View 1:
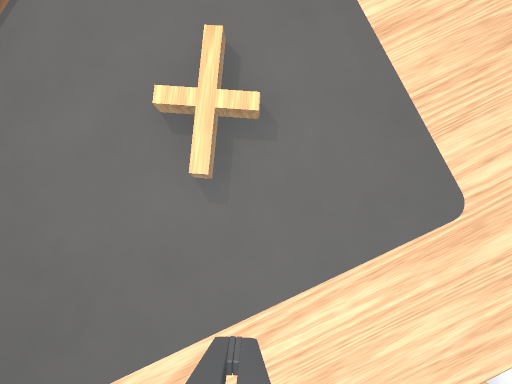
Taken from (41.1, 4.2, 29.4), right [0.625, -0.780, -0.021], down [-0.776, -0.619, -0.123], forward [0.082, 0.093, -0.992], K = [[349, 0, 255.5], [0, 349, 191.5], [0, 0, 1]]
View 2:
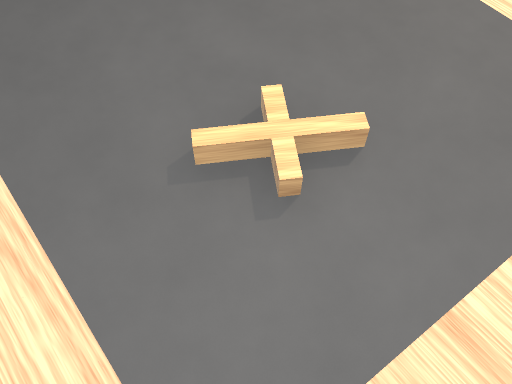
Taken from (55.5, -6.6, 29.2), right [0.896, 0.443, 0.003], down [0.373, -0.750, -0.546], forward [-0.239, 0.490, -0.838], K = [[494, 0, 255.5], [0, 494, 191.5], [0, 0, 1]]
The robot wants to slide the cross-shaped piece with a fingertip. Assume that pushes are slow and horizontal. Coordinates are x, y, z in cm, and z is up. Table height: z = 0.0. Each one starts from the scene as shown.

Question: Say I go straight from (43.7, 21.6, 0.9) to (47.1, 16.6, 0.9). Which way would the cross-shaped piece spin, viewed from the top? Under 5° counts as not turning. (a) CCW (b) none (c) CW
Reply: b

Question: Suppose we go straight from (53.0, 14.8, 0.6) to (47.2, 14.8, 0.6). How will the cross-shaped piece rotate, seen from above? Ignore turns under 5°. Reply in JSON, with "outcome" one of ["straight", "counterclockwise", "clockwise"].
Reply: {"outcome": "straight"}

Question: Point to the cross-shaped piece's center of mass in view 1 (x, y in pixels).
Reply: (208, 102)

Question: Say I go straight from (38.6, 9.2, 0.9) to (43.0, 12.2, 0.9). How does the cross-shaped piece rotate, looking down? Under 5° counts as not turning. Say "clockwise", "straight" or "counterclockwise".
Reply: straight

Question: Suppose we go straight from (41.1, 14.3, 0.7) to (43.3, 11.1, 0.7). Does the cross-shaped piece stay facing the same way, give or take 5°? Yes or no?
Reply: No

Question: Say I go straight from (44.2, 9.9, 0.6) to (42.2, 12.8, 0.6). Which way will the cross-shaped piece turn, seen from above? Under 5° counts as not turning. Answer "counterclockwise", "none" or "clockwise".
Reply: clockwise

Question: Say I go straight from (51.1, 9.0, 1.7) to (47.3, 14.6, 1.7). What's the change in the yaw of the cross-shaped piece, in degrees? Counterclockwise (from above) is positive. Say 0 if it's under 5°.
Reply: 0

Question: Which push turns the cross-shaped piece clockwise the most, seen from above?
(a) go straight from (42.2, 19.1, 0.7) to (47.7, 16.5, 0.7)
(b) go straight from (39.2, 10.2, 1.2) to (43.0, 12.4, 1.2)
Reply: (a)

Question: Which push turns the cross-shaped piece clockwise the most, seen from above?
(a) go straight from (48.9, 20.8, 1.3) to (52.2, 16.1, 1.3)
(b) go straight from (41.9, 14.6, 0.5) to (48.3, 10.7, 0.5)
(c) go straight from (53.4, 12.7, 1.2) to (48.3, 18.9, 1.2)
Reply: (a)
